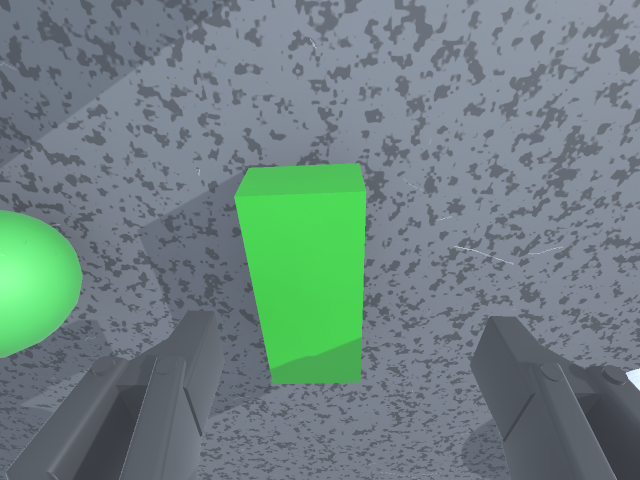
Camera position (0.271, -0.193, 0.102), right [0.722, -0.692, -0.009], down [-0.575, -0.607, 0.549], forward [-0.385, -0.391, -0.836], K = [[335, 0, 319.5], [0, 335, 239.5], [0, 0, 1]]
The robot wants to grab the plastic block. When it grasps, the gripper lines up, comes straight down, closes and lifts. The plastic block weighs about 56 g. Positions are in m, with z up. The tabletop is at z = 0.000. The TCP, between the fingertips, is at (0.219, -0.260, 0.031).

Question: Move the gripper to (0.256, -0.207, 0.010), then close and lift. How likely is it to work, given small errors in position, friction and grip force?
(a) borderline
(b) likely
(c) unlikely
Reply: c

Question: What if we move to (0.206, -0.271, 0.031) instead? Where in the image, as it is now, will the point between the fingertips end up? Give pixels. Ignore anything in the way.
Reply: (342, 374)

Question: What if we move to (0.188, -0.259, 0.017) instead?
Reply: (285, 347)

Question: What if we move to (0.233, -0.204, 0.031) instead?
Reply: (238, 196)

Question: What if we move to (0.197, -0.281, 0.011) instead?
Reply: (340, 350)
